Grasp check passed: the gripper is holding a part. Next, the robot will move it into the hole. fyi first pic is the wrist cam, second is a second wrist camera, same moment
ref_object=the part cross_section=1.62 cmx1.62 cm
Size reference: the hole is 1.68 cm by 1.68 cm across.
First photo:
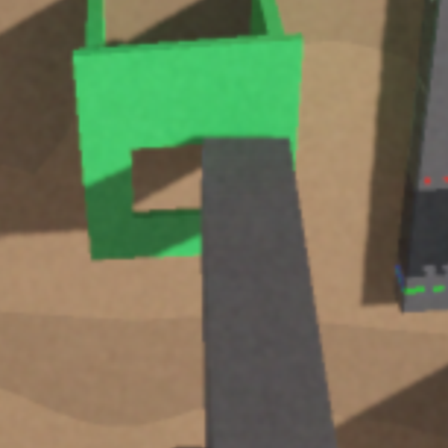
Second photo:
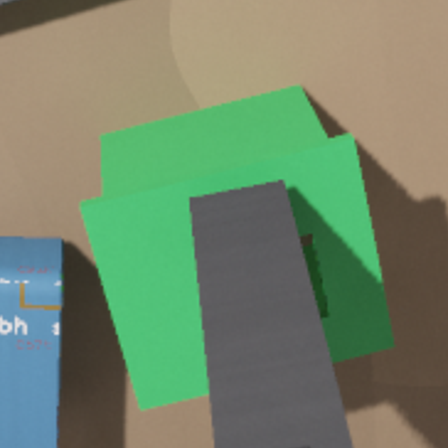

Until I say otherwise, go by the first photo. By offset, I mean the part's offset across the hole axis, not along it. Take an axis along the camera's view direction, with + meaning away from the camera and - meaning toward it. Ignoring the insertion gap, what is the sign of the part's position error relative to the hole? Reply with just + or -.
-

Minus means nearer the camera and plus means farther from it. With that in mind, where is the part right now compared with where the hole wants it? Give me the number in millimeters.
-2 mm

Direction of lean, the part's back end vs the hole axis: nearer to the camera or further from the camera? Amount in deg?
3° nearer

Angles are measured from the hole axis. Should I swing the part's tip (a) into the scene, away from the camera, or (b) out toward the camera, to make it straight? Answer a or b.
b

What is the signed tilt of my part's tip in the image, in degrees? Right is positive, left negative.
3°

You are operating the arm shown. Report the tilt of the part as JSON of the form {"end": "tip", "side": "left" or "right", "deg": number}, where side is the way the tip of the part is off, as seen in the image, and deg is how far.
{"end": "tip", "side": "right", "deg": 3}

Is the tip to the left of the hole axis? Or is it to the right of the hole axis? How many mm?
14 mm right

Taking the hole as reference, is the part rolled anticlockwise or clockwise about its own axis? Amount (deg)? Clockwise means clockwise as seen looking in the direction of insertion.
3° clockwise
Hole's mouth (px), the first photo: (174, 181)
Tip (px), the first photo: (243, 173)
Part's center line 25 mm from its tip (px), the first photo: (249, 247)
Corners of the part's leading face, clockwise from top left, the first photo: (203, 136), (289, 136), (282, 208), (199, 207)
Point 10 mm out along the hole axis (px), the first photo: (176, 210)
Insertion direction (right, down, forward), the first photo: [0.07, -0.65, 0.75]
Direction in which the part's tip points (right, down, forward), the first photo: [0.13, -0.62, 0.77]
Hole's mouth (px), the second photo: (275, 287)
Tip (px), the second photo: (244, 230)
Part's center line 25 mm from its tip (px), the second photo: (257, 305)
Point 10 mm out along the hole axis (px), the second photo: (282, 313)
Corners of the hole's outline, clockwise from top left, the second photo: (218, 257), (312, 233), (330, 316), (238, 339)
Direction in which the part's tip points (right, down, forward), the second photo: [0.00, -0.39, 0.92]
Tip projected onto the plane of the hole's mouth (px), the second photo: (242, 224)
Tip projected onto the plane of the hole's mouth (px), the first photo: (242, 165)
